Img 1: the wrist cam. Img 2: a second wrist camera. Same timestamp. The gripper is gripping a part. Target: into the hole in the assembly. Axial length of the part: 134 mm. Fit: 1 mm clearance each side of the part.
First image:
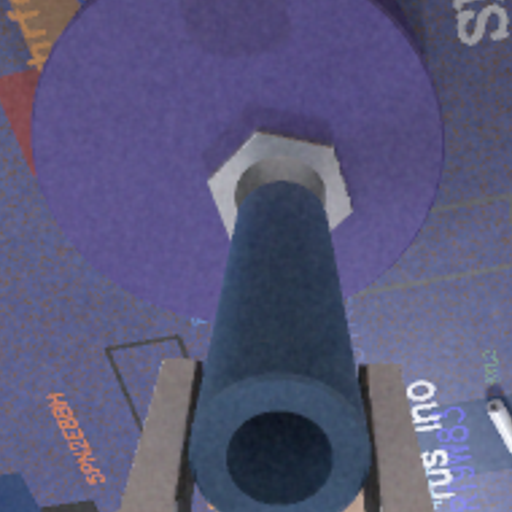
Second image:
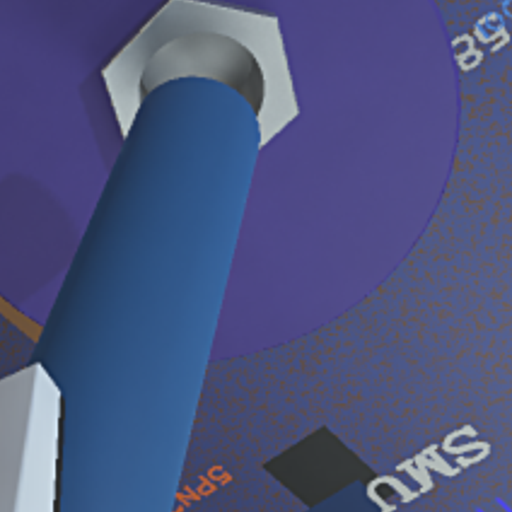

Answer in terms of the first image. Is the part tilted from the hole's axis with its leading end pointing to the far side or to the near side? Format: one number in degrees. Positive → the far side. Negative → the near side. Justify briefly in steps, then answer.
If it were straight, the part would be seen about 31° from end-on
It's seen about 16° from end-on
Its tail end leans 31 - 16 = 15° to the near side, so its leading end points to the far side
So: 15

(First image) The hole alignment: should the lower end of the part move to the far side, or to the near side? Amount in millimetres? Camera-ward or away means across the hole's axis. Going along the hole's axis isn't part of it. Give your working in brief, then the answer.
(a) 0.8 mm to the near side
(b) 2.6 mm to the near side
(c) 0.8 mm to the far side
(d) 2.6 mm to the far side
The first image: leading end at (281, 226), hole at (280, 197)
The second image: leading end at (196, 133), hole at (201, 93)
Let g be the gap along the axis, d the offset away from the first image's camera, and s the offset to the right in the first image
s ≈ 0.7 mm
In the first image it looks 9.2 mm out along the axis: 0.49 g + 0.87 d = 9.2
In the second image it looks -2.7 mm across the axis (right is positive): 0.96 d - 0.29 s = -2.7
Solving: g = 23.4 mm, d = -2.6 mm
So: d
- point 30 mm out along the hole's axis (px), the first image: (279, 244)
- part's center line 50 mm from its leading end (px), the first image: (281, 280)
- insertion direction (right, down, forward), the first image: [0.03, -0.51, 0.86]
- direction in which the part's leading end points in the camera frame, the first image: [0.02, -0.27, 0.96]
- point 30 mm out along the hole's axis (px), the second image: (210, 143)
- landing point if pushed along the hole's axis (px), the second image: (190, 95)
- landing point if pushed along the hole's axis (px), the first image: (282, 190)

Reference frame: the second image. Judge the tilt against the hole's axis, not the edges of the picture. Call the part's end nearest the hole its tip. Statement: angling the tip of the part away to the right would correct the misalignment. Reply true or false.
false
